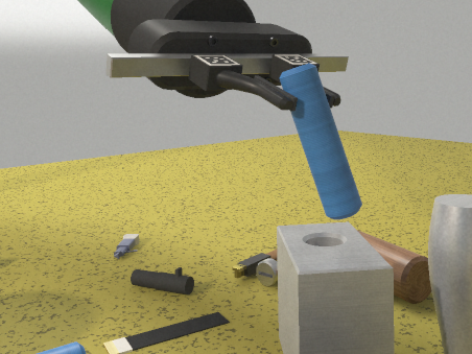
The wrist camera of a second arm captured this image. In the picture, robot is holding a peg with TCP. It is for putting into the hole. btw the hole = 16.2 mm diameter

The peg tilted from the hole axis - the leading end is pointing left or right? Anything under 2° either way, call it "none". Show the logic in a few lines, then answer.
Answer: Leading end at (345, 213)
50 mm back along its center line: (306, 98)
If it were straight, that would be at (343, 92)
The difference has a component of 37.2 px left
At about 2.48 px/mm, that's 37.2 / 2.48 = 15.0 mm
Its upper end leans asin(15.0 / 50) = 17° that way, so its leading end points right
=> Right

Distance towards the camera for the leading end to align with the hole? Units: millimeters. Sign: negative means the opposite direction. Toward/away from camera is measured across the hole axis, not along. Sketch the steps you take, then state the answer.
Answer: Leading end at (345, 213), hole at (324, 239)
Gap along the axis ≈ 13.4 mm
Pushed straight in, it lands at (345, 245)
Its miss has a component of 6.3 px closer to the camera
Scale that way ≈ 0.76 px/mm
Offset = 6.3 / 0.76 = 8.3 mm
=> -8.3

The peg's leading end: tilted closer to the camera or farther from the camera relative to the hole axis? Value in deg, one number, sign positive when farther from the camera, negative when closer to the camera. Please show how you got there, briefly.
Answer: If it were straight, the peg would be seen about 75° from end-on
It's seen about 73° from end-on
Its upper end leans 75 - 73 = 2° closer to the camera, so its leading end points farther from the camera
=> +2

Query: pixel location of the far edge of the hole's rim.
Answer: (324, 233)

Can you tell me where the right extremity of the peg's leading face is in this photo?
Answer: (359, 209)

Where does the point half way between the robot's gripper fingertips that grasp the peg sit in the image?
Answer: (314, 103)

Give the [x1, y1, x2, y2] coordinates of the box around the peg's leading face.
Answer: [331, 207, 358, 219]

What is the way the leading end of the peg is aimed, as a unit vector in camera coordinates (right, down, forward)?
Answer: [0.32, 0.94, 0.05]

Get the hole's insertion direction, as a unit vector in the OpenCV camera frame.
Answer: [0.02, 1.00, 0.05]
